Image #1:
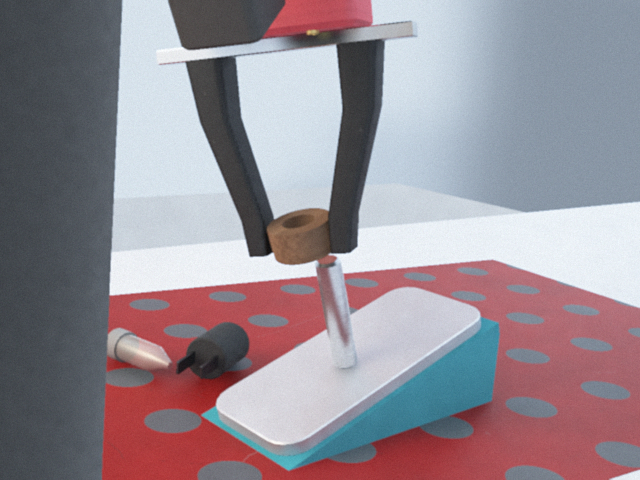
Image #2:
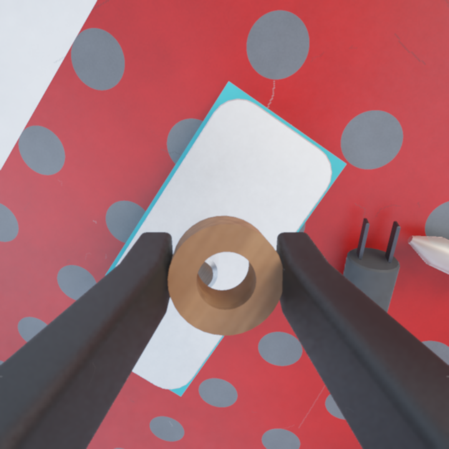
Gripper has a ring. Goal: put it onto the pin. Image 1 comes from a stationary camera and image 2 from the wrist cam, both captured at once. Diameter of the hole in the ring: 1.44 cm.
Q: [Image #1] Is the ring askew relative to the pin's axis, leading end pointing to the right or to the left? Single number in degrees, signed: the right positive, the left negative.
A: 4
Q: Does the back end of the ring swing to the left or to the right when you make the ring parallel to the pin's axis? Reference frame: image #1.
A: right
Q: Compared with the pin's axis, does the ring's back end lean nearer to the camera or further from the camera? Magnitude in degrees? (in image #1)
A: further, 1°
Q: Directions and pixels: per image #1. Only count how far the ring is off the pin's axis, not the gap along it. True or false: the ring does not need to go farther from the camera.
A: False
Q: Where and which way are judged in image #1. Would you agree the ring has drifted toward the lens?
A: Yes
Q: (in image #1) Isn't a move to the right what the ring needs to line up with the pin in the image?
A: Yes
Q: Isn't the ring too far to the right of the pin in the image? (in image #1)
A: No
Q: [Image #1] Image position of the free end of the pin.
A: (327, 259)
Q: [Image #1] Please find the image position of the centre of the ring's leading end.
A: (306, 250)
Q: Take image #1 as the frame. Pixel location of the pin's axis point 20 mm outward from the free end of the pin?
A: (320, 217)
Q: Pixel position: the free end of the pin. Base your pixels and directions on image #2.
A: (198, 274)
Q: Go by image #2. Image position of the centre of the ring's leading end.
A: (222, 265)
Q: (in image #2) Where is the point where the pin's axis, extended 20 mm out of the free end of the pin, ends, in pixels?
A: (192, 299)
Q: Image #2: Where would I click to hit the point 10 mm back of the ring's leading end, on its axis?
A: (225, 276)
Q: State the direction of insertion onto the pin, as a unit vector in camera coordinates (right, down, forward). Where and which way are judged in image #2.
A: [0.00, -0.17, 0.99]
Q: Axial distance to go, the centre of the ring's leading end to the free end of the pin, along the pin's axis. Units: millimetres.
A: 6.9 mm
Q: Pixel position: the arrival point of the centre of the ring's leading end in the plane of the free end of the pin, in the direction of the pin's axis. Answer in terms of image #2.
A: (222, 258)
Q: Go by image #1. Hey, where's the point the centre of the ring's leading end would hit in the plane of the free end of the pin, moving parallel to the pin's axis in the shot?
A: (308, 265)
